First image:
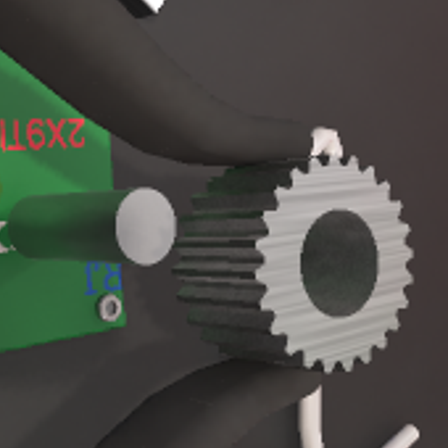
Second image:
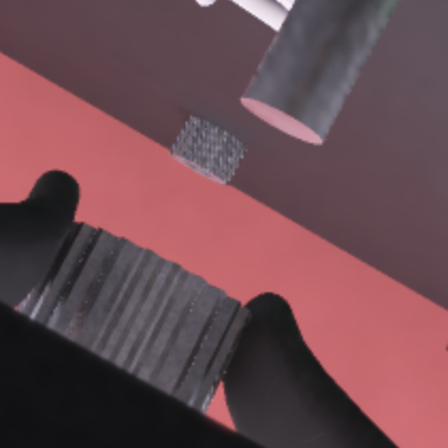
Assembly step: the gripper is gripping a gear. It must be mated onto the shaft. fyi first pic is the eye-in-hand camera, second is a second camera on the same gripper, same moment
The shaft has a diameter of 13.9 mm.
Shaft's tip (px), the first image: (146, 226)
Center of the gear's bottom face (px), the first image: (254, 262)
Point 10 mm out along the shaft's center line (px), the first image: (181, 226)
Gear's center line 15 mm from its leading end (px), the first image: (319, 263)
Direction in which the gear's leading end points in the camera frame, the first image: [-0.69, 0.08, 0.72]
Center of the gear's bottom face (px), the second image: (157, 269)
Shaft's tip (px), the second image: (281, 121)
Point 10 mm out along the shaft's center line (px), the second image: (249, 179)
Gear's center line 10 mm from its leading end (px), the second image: (126, 330)
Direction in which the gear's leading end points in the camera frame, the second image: [0.45, -0.87, 0.20]
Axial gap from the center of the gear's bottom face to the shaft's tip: 28.3 mm
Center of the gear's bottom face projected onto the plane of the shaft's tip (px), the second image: (249, 101)
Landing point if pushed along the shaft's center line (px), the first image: (143, 258)
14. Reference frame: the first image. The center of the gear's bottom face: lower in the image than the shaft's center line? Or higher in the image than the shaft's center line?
Lower
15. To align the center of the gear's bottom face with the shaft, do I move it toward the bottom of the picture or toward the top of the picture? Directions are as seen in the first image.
Up
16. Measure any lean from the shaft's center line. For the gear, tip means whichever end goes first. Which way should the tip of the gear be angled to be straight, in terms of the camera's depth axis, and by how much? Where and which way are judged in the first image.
Toward the camera, 7°
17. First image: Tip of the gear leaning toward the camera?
No
